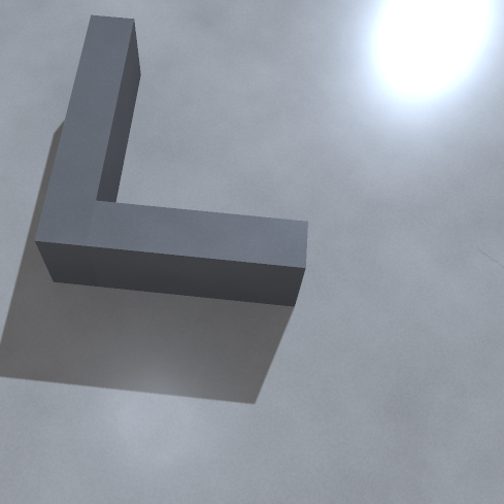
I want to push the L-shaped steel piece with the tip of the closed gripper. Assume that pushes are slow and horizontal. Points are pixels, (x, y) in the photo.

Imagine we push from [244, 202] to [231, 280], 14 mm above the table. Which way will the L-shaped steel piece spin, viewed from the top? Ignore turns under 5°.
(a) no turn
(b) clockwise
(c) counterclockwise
b

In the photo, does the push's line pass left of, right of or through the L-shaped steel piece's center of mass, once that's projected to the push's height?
Right of it

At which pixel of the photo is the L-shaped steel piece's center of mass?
[136, 190]

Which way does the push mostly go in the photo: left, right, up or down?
down
